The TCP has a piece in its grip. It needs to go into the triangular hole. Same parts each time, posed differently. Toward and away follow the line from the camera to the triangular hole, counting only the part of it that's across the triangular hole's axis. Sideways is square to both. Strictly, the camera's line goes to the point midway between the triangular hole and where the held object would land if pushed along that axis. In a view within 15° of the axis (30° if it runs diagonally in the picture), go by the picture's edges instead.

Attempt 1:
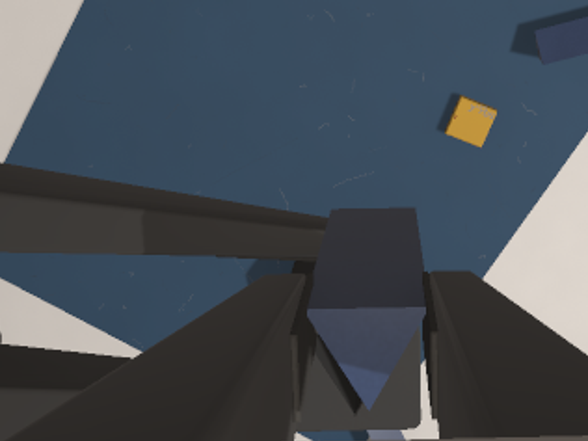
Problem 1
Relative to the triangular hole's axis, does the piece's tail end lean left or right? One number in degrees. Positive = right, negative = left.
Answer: 0

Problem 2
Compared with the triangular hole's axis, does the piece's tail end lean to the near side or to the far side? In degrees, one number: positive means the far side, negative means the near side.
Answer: 0

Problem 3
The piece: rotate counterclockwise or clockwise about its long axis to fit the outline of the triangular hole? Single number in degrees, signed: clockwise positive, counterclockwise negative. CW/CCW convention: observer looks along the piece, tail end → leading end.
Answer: 0

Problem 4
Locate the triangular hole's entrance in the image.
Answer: (353, 360)

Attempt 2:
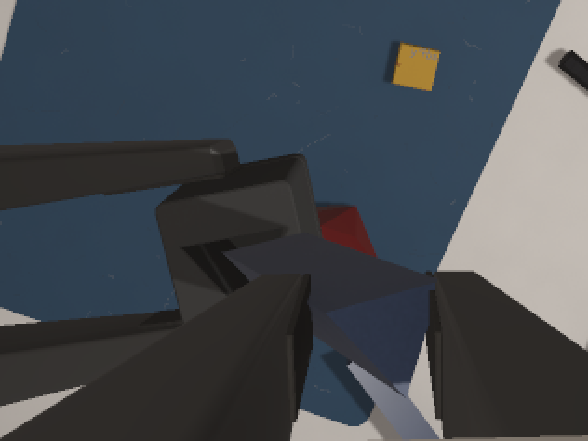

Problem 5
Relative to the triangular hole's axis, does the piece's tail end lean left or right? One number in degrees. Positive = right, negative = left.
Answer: 14

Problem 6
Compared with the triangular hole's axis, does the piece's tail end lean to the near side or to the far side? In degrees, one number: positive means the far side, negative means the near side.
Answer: -15

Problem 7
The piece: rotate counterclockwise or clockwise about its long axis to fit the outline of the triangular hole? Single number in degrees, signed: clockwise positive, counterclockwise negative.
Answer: 0

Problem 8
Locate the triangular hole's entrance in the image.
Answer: (237, 266)

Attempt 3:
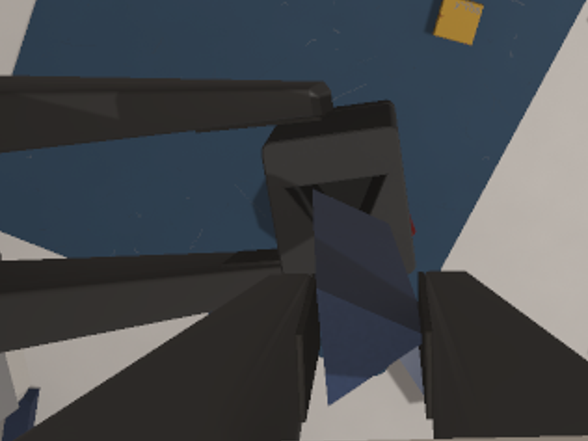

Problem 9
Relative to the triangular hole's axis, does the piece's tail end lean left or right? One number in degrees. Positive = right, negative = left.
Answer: 4

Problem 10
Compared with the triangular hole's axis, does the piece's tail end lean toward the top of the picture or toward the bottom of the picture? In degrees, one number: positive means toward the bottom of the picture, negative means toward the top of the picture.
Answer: -2

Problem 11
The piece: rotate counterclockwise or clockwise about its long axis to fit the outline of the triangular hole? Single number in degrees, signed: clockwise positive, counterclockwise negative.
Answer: -33

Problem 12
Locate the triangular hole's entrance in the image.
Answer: (339, 210)

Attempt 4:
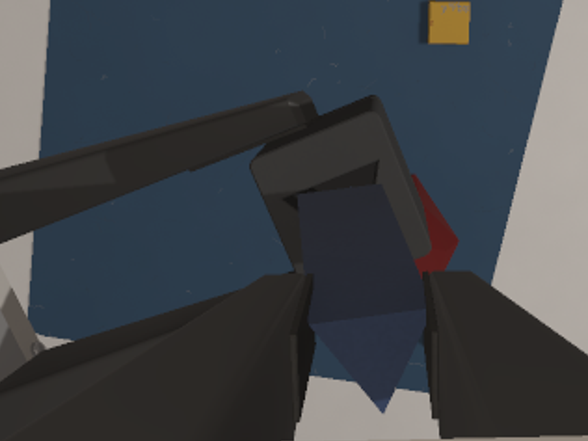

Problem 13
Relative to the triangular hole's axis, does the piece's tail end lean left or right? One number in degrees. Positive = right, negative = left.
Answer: 6

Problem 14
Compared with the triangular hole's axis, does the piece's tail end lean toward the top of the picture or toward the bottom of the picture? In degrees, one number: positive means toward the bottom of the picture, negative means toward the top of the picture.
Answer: 4

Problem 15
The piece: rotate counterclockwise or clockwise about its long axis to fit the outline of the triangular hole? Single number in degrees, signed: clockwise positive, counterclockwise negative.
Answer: -16

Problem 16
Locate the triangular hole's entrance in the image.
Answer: (341, 207)

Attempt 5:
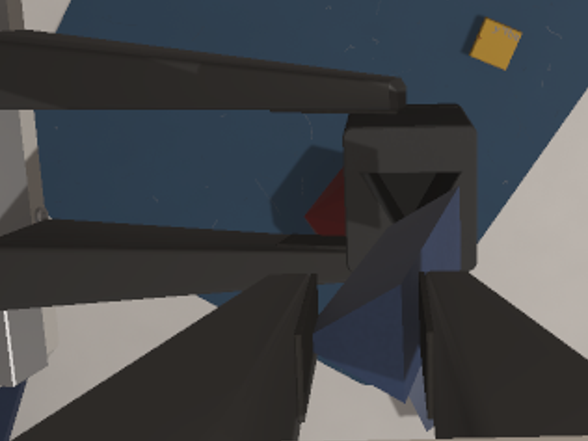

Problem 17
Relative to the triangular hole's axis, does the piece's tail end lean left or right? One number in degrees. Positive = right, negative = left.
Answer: -10

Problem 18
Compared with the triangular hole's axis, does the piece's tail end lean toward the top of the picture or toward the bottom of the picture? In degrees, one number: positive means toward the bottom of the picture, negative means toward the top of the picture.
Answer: 0

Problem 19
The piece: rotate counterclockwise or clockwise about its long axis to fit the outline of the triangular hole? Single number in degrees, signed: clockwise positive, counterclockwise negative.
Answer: 31

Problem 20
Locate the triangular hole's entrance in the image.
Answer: (411, 201)

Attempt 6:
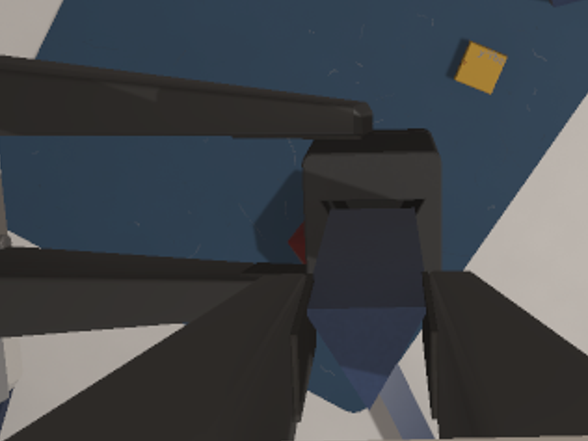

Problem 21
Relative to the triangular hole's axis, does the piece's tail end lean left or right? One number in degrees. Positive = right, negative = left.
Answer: 0

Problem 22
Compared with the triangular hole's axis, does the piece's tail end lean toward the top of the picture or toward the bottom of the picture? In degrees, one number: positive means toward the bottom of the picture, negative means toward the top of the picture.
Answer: 0

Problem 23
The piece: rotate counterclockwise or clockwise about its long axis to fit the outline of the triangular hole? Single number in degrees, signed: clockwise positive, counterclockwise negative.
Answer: 0

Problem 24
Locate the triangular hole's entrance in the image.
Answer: (373, 229)

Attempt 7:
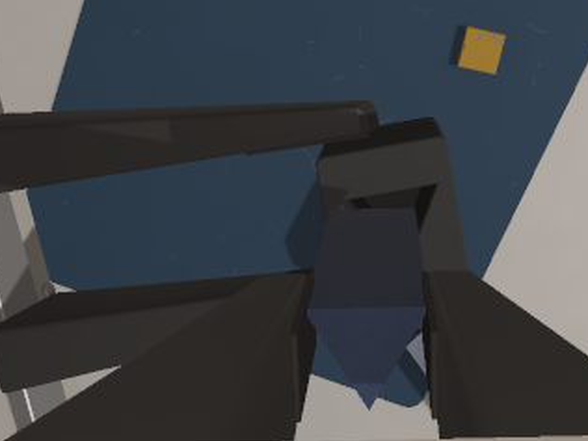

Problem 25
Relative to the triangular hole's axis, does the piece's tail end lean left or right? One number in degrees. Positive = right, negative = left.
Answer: 0

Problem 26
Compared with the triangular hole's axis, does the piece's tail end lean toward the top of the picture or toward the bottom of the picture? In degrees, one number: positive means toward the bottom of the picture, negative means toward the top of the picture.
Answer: 0

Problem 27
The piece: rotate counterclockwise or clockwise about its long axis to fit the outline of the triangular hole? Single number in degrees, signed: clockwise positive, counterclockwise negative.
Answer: -9

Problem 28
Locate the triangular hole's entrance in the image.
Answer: (393, 220)

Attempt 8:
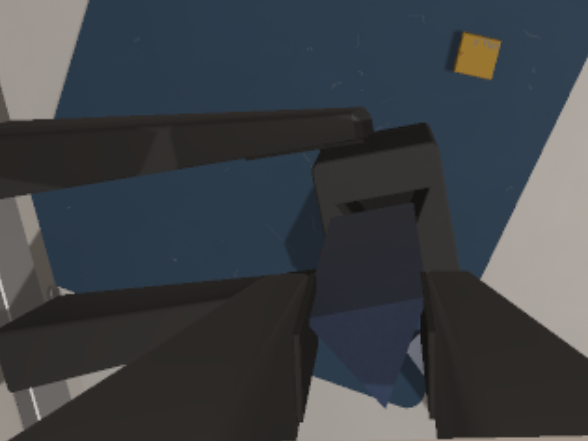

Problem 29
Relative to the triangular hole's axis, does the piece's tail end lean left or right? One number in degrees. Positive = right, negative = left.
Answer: 0

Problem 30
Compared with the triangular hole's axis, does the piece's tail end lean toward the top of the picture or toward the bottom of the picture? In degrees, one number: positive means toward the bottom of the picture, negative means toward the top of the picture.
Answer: 0

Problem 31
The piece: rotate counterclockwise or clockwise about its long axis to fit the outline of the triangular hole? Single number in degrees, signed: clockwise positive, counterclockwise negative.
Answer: 0

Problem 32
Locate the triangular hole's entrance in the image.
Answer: (386, 223)
